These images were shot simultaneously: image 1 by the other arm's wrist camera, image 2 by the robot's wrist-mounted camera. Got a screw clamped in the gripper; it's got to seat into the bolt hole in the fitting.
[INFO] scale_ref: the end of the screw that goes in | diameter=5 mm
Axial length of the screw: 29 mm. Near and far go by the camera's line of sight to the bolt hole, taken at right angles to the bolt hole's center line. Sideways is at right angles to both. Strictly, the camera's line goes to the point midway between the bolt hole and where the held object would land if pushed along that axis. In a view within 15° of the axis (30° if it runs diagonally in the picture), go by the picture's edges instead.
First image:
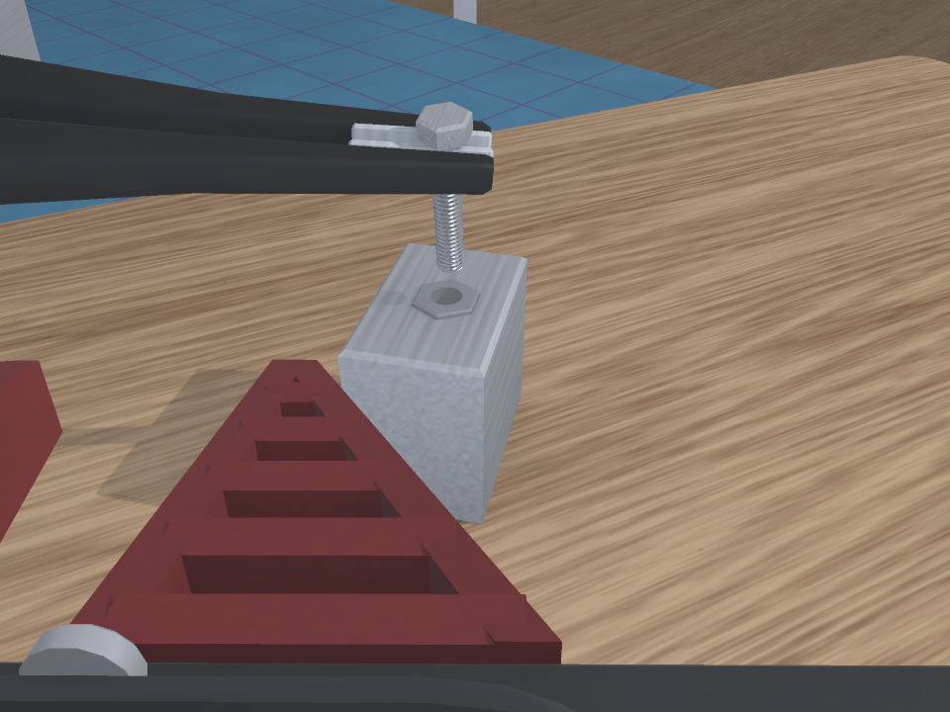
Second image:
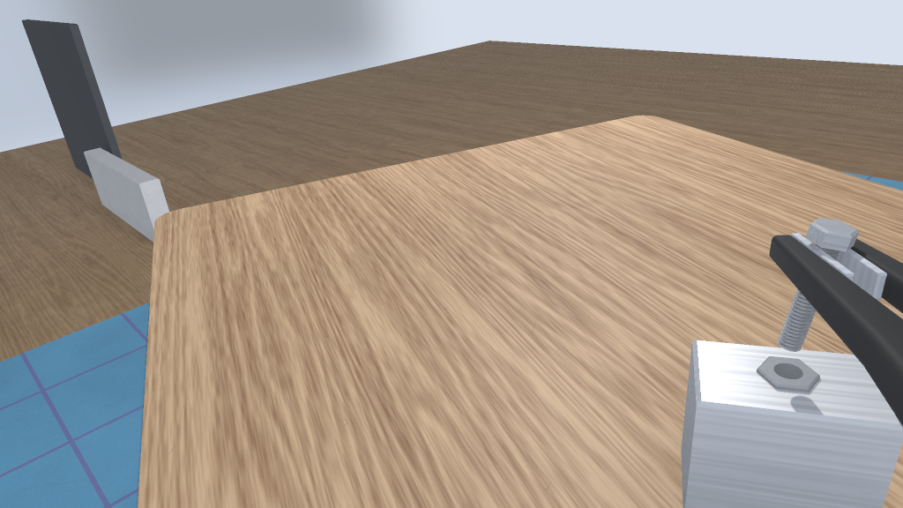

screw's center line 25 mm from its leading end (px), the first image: [445, 140]
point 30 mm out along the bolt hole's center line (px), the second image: [811, 252]
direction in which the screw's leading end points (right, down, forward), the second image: [-0.07, 0.88, 0.46]
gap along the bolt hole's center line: 6.3 mm
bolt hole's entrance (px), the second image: [788, 371]
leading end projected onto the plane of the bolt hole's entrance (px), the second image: [784, 368]
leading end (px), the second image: [788, 345]
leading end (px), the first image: [450, 264]

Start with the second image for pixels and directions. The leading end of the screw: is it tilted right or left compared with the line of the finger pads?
left

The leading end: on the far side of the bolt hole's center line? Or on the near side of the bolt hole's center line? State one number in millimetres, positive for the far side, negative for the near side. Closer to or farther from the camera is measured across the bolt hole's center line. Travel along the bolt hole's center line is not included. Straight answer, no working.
0.6
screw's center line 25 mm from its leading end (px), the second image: [827, 245]
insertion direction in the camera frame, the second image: [0.08, 0.89, 0.44]
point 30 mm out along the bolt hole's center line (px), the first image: [442, 138]
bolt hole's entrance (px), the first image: [446, 295]

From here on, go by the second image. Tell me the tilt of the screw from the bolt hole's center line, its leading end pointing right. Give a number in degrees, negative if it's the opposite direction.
-8

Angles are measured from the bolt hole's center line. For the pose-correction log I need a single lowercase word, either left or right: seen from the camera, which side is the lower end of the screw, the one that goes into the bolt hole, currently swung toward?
left
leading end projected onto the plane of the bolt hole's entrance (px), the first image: [451, 294]

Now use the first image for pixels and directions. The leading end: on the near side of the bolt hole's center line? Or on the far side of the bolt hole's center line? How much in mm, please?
far side, 0.4 mm
